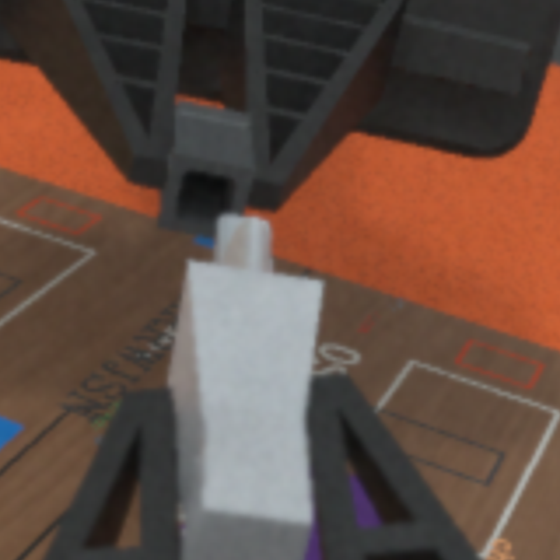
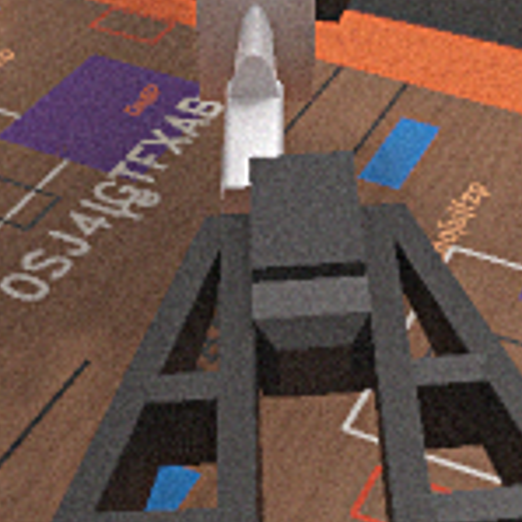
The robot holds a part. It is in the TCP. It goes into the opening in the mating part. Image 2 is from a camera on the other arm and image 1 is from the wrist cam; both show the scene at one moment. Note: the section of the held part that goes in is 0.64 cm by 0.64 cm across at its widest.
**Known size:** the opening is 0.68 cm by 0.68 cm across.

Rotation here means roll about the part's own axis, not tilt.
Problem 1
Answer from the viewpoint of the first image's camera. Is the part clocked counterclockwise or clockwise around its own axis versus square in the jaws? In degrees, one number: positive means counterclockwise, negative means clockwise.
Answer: -14
